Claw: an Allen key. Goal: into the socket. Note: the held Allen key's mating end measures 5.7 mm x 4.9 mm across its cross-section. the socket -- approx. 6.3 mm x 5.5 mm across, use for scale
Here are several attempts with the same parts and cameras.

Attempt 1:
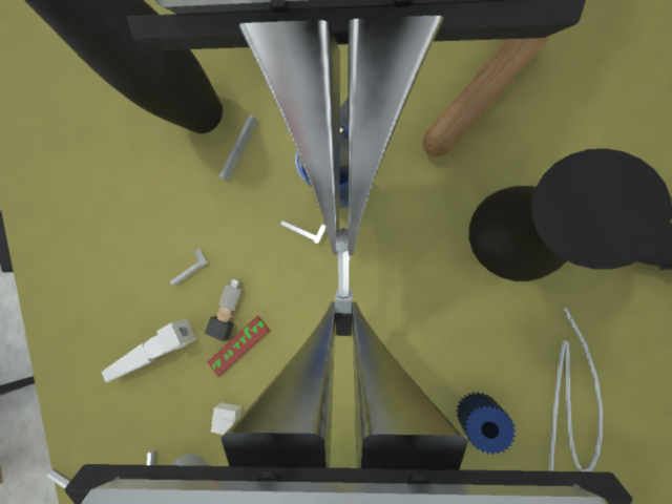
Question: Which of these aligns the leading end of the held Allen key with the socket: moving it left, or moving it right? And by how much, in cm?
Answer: 0.0 cm
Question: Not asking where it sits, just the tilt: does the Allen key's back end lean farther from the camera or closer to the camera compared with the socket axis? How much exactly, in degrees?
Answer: 0°
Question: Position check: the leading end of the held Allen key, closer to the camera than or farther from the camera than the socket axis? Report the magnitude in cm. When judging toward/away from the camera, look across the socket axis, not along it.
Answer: 0.0 cm
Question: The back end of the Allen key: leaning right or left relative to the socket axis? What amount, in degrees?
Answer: 0°
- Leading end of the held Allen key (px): (343, 294)
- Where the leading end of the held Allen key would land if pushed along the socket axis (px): (343, 295)
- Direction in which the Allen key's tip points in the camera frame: [0.01, 0.87, 0.49]
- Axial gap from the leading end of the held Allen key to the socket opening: 0.0 cm

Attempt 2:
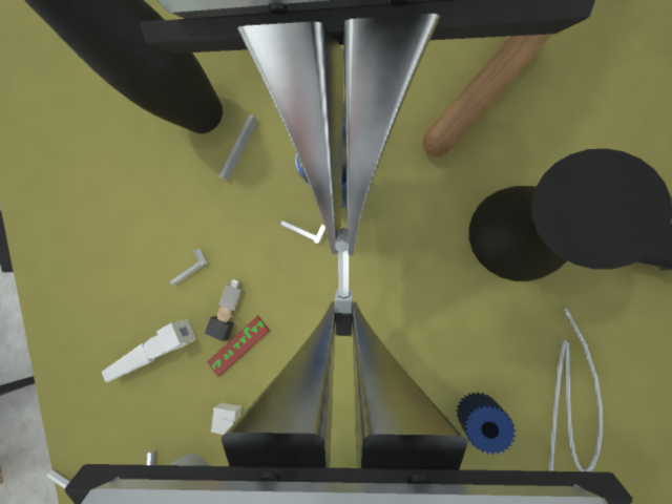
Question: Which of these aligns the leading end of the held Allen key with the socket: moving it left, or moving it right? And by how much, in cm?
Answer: 0.0 cm
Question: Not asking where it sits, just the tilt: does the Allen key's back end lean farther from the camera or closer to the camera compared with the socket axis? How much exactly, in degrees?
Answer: 0°
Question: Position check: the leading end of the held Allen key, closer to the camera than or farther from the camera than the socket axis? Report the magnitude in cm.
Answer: 0.0 cm
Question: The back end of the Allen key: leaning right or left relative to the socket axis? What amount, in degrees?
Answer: 0°
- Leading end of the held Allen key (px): (343, 294)
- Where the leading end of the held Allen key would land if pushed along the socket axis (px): (343, 295)
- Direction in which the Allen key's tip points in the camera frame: [0.01, 0.88, 0.48]
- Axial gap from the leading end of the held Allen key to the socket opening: 0.0 cm

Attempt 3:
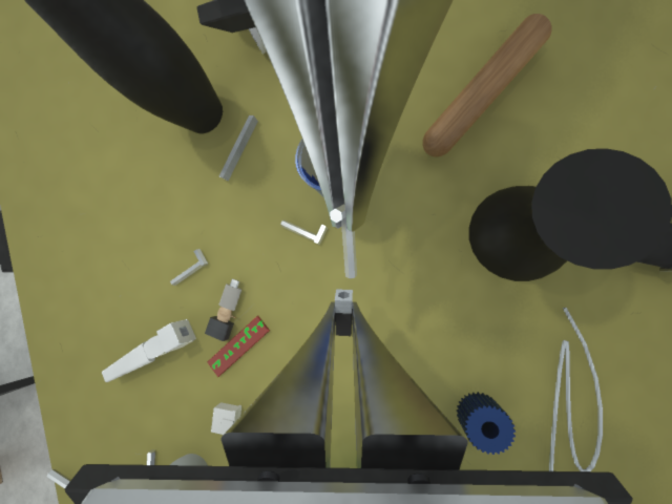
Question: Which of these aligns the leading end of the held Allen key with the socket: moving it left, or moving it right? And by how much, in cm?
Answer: 0.4 cm left
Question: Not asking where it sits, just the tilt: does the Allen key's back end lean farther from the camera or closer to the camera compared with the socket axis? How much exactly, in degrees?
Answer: 6° farther
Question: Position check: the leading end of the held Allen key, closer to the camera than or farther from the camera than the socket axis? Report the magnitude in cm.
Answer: 0.1 cm closer
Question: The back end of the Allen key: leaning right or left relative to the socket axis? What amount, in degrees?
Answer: 4° left
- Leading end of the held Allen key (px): (351, 276)
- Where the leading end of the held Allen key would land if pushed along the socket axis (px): (351, 296)
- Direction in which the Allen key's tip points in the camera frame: [0.08, 0.92, 0.38]
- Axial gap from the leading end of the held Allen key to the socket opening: 1.2 cm

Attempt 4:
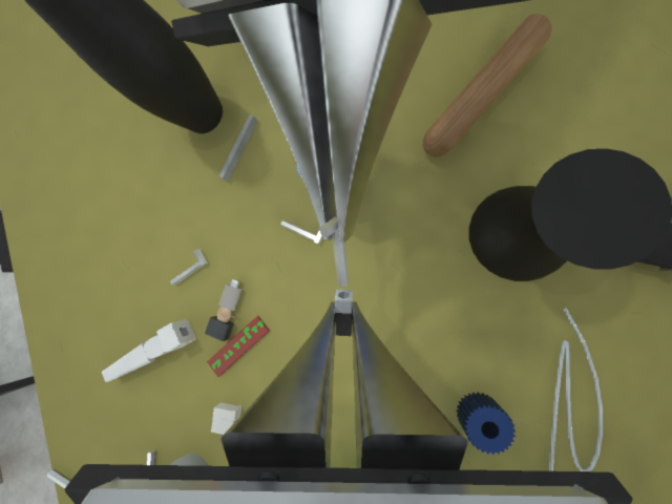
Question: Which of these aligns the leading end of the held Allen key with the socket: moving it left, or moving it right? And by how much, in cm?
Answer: 0.0 cm
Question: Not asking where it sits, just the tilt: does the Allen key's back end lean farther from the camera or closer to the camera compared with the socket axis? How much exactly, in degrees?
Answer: 2° farther
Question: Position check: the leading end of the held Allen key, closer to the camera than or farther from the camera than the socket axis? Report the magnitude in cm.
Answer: 0.1 cm farther
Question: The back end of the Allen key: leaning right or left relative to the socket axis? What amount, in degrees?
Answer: 6° left
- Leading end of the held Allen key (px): (343, 284)
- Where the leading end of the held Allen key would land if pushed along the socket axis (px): (343, 293)
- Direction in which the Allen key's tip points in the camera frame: [0.11, 0.89, 0.44]
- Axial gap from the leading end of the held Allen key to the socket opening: 0.5 cm

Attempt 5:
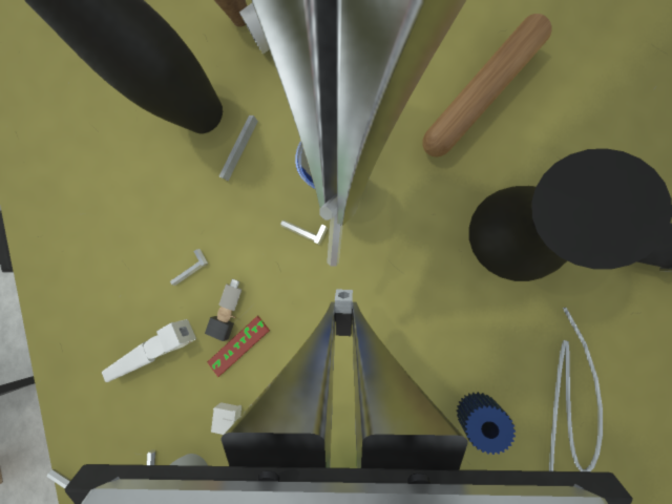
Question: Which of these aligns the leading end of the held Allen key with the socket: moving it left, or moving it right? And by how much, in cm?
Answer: 0.5 cm right
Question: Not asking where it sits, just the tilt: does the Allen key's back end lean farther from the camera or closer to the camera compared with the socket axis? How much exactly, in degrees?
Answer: 11° closer
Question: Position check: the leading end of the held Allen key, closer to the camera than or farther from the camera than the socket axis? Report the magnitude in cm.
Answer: 0.0 cm
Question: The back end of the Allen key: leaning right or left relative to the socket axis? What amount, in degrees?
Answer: 5° right
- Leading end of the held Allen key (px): (332, 263)
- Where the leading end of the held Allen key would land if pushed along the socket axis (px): (333, 294)
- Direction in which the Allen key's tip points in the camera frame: [-0.08, 0.77, 0.63]
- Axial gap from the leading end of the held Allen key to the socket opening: 1.8 cm

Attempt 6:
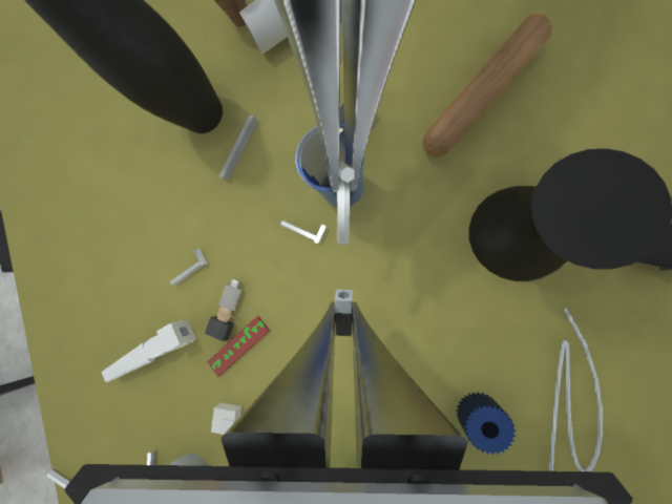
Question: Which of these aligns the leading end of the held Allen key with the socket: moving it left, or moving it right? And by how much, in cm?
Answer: 0.0 cm
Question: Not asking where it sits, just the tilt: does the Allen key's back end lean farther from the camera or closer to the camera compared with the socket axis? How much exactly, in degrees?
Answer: 0°
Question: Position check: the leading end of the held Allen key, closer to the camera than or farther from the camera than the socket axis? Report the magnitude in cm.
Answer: 0.1 cm farther
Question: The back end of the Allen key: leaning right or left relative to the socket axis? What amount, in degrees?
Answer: 0°
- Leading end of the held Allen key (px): (343, 242)
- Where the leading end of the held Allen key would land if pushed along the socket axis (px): (343, 293)
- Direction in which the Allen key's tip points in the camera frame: [0.01, 0.88, 0.48]
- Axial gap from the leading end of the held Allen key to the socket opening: 2.8 cm

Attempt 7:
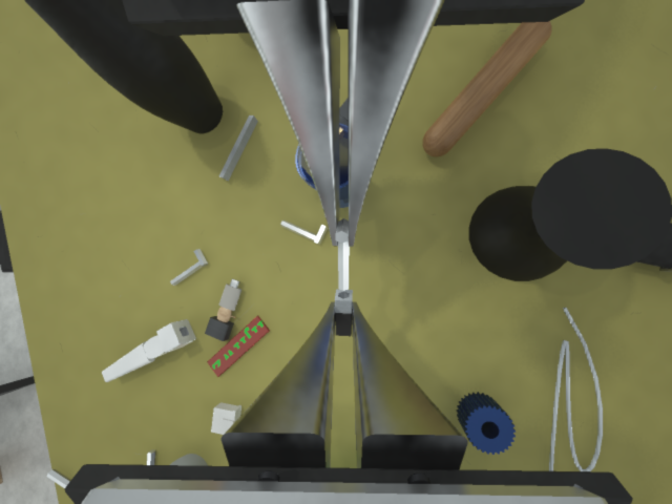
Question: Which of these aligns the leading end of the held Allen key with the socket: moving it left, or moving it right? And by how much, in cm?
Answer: 0.0 cm
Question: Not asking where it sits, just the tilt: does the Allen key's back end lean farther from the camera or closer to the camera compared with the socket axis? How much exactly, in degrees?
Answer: 0°
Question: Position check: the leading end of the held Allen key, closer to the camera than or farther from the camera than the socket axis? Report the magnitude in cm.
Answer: 0.0 cm
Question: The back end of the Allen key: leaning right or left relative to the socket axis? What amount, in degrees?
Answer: 0°
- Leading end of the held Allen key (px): (343, 287)
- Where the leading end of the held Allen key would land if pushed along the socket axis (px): (343, 294)
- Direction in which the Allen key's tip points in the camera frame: [0.01, 0.88, 0.48]
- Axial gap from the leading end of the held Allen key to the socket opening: 0.4 cm

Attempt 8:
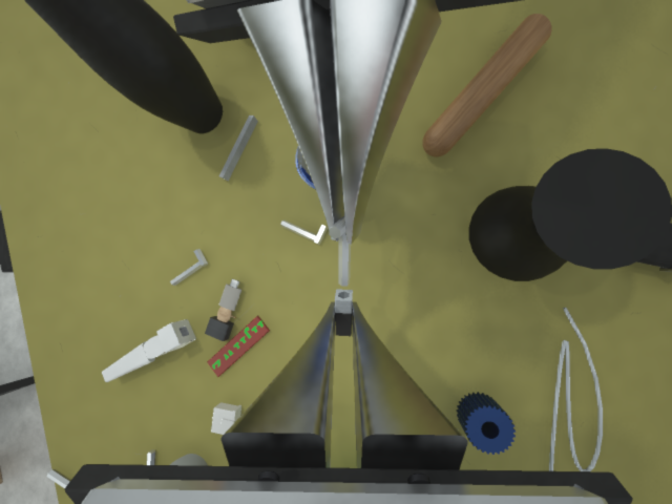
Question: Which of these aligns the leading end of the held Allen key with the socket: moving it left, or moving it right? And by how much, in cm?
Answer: 0.0 cm
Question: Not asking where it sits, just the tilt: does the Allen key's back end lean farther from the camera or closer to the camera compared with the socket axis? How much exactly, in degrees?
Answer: 1° closer
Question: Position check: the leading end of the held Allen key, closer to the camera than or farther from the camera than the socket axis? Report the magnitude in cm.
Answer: 0.2 cm farther
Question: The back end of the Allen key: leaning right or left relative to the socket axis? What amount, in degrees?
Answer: 1° right
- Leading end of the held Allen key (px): (344, 283)
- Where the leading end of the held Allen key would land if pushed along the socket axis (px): (344, 293)
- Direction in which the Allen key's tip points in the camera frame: [-0.01, 0.87, 0.50]
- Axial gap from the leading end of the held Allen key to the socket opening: 0.6 cm
